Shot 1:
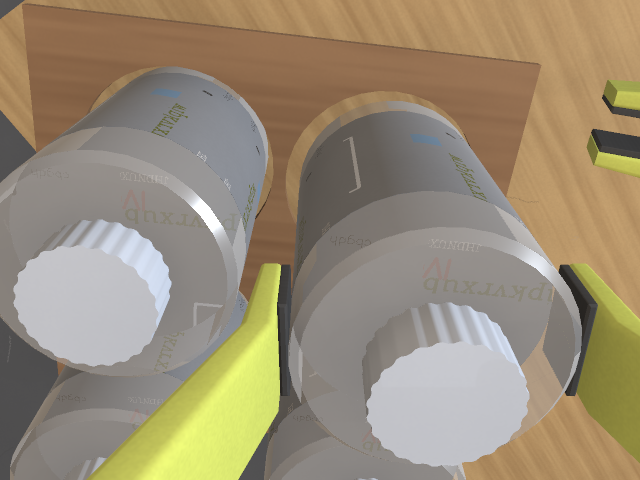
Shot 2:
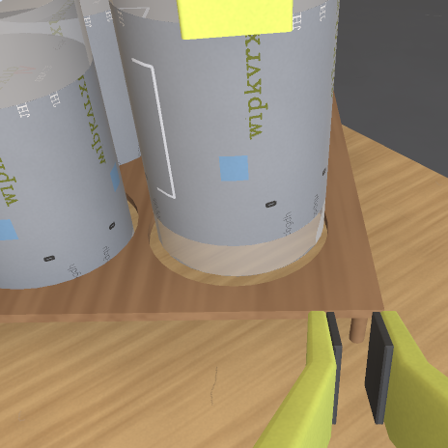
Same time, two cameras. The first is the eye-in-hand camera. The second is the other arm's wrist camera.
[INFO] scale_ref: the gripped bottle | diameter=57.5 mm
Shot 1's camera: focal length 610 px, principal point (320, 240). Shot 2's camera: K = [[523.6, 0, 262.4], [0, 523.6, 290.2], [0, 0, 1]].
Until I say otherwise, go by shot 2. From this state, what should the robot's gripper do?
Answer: It's lined up and straight, so slide it straight in.
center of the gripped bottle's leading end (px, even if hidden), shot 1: (386, 185)
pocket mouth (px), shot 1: (380, 186)
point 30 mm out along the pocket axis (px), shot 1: (389, 224)
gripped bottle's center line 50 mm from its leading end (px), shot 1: (406, 258)
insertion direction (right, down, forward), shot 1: [0.00, -0.45, 0.90]
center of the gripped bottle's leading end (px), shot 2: (240, 224)
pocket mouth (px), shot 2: (238, 224)
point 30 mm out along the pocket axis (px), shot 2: (233, 147)
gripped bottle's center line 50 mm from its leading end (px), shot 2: (231, 82)
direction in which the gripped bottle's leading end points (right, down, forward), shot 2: [0.03, 0.71, 0.70]
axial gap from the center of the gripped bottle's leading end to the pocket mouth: 1 mm
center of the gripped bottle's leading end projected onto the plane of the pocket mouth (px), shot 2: (241, 227)
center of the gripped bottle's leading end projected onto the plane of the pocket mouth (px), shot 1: (386, 184)
